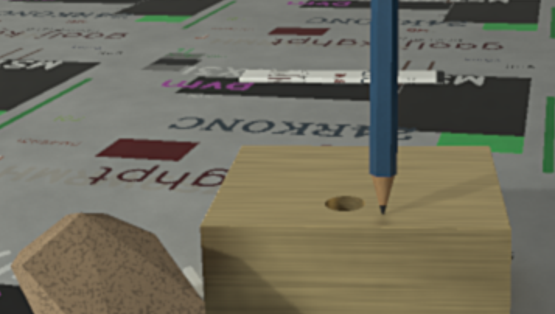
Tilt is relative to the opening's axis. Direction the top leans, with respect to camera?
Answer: Away from the camera.
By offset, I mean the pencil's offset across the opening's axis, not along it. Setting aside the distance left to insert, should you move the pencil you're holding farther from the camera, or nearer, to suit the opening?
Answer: Farther
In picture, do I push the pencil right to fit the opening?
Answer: No
